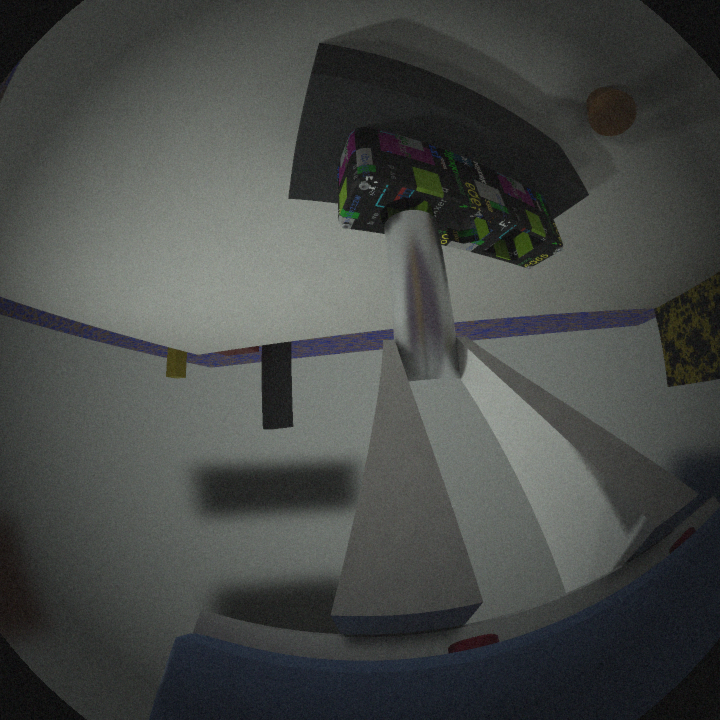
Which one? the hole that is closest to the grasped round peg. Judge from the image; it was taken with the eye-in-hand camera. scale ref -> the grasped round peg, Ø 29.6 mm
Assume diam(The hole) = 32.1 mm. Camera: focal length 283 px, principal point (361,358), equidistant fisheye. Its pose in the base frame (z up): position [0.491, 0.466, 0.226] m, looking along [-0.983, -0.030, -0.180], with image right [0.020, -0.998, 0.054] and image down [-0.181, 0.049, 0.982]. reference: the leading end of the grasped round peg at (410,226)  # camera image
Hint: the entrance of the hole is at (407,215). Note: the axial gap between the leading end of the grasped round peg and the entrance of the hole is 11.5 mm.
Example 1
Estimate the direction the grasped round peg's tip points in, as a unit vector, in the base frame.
[0.00, -0.01, -1.00]
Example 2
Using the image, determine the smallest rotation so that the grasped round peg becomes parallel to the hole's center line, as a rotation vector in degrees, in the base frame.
[0, 0, 0]
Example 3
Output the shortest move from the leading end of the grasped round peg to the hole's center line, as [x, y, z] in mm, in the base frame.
[-4.0, -0.2, 0.0]
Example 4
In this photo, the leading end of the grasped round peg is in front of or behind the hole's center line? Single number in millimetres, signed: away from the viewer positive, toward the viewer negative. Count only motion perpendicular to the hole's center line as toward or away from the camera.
-4
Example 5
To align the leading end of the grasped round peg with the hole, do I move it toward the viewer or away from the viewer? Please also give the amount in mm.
away, 4 mm
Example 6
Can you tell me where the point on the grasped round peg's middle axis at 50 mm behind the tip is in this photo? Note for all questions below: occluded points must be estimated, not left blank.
(421,309)
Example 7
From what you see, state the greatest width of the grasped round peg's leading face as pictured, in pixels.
53 px
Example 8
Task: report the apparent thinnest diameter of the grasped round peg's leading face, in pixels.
30 px
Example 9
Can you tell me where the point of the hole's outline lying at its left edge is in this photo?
(380,219)
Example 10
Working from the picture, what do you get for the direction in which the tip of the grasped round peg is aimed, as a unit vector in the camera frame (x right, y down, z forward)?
[-0.05, -0.98, 0.18]
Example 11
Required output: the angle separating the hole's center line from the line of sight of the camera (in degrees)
51.6°
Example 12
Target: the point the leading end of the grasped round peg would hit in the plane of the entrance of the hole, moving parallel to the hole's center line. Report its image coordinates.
(407,211)
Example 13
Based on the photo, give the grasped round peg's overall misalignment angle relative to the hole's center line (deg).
0.5°
